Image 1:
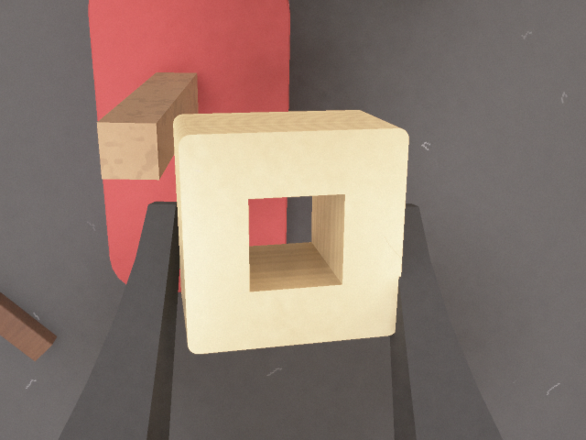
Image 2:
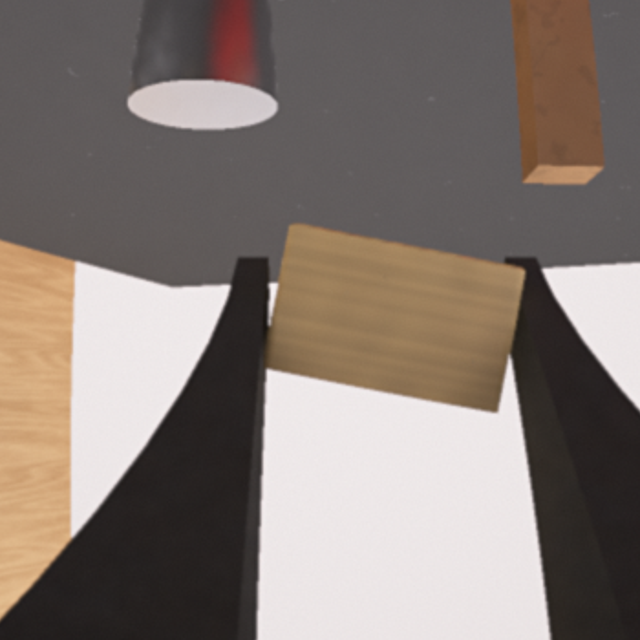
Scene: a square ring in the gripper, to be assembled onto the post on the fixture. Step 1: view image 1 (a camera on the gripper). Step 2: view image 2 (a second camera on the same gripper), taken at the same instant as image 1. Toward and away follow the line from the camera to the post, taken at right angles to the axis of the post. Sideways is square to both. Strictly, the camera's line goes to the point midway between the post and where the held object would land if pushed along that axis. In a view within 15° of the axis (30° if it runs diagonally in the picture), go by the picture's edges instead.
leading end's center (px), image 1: (272, 206)
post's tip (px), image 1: (128, 151)
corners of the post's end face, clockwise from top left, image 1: (96, 122), (156, 123), (159, 179), (101, 178)
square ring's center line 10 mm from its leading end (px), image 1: (285, 225)
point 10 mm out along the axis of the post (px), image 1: (114, 168)
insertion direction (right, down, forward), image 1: [-0.01, -0.36, 0.93]
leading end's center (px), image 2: (399, 256)
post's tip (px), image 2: (562, 175)
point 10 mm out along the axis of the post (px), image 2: (566, 242)
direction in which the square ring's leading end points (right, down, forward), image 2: [0.20, -0.97, 0.10]
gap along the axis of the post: 12.8 mm
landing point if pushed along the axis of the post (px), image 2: (397, 164)
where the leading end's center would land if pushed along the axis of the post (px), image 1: (274, 180)
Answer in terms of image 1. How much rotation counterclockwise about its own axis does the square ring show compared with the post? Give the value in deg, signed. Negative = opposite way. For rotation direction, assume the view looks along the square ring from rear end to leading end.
0
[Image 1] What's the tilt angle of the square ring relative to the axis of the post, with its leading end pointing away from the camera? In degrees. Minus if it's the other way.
+8
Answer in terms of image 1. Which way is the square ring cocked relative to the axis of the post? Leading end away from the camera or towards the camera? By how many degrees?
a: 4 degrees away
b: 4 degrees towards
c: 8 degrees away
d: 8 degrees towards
c
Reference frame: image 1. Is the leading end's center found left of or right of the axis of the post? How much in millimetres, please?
24.5 mm right
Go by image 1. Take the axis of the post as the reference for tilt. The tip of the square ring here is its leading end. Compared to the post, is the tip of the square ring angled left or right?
Left.
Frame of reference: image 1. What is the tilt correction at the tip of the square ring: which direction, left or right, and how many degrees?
Right, 9°
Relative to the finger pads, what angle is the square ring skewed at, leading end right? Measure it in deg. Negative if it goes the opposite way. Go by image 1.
-11
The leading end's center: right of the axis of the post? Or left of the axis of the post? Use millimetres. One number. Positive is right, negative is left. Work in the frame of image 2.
-23.2
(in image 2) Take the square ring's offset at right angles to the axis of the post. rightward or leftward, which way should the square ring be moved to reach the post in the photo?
rightward
